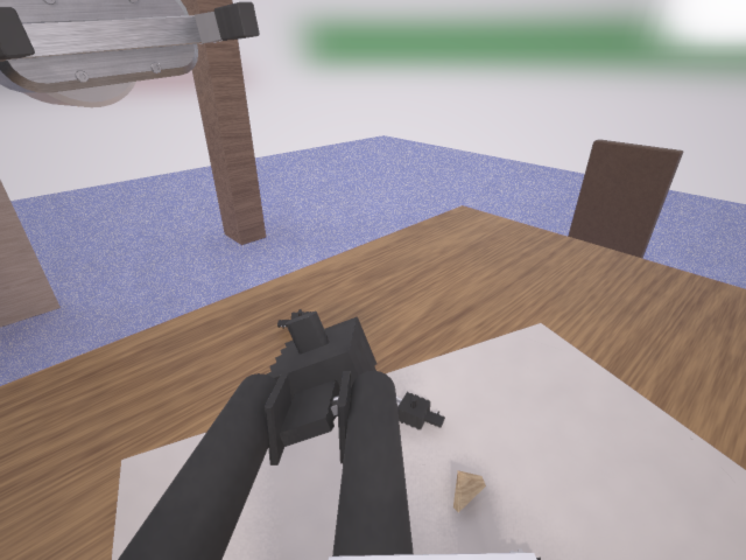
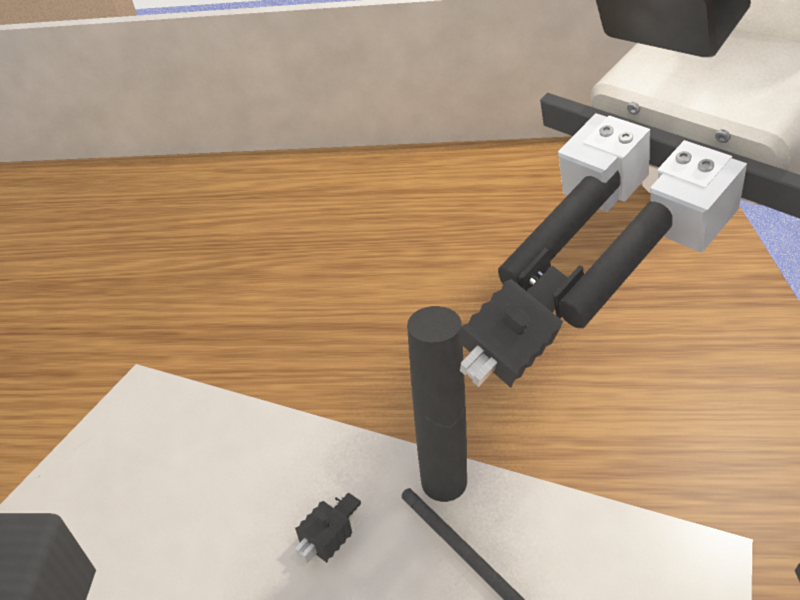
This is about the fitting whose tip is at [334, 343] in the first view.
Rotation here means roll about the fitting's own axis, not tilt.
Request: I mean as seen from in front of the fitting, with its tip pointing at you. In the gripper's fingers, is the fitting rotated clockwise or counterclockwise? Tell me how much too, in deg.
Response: Clockwise, 20 degrees
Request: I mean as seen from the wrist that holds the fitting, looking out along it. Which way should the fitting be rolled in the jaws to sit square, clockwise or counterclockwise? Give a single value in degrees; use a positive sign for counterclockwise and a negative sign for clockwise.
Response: -20
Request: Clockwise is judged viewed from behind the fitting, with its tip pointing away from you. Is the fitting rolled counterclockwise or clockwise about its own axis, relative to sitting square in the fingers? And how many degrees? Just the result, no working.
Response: Counterclockwise, 20 degrees
